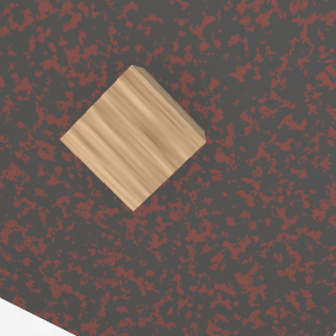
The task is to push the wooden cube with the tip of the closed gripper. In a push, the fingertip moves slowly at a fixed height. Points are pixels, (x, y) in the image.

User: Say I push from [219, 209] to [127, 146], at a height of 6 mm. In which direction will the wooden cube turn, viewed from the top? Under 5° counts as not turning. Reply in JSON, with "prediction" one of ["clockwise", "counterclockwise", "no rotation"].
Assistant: {"prediction": "clockwise"}
